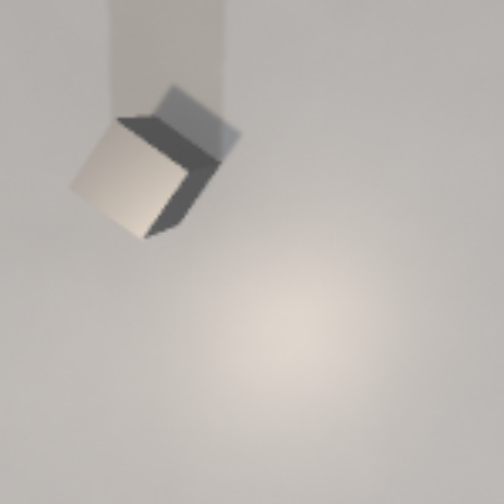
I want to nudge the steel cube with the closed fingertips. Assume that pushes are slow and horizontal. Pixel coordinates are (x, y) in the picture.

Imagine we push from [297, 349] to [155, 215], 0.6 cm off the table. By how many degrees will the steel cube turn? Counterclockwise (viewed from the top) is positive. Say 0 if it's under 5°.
-28
